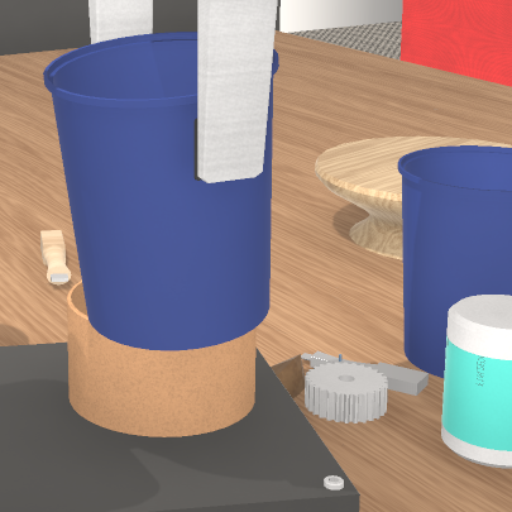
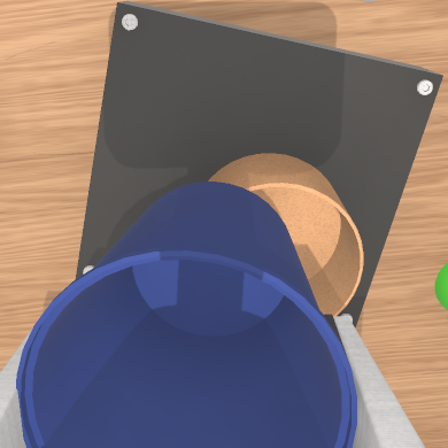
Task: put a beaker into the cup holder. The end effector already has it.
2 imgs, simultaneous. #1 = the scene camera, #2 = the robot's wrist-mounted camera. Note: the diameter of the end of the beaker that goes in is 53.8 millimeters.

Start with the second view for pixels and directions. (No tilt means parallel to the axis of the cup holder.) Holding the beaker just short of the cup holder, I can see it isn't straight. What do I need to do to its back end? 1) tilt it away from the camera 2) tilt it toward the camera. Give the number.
1

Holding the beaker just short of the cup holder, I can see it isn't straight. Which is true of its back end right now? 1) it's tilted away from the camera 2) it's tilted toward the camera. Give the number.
2

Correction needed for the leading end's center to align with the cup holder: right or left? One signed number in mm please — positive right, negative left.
+20.9

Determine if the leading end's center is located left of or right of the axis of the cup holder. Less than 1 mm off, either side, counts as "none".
Left

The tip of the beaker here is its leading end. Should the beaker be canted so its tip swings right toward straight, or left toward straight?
Left

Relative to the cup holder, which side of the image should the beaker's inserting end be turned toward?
Left

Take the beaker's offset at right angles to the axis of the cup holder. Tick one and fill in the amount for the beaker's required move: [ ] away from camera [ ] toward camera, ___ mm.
Away from camera, 6.5 mm

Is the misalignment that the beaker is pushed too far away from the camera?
No
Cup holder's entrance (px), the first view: (161,296)
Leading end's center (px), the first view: (177,306)
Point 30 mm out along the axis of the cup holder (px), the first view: (161,204)
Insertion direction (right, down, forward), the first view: [0.02, 0.97, 0.24]
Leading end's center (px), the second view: (211,262)
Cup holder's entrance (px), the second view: (275,266)
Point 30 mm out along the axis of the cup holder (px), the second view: (287,317)
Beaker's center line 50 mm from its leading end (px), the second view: (196,343)
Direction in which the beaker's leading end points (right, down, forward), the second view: [0.06, -0.22, 0.97]
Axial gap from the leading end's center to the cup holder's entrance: 4.8 mm
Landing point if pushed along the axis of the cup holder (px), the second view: (211,255)
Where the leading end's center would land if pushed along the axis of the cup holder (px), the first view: (177,321)
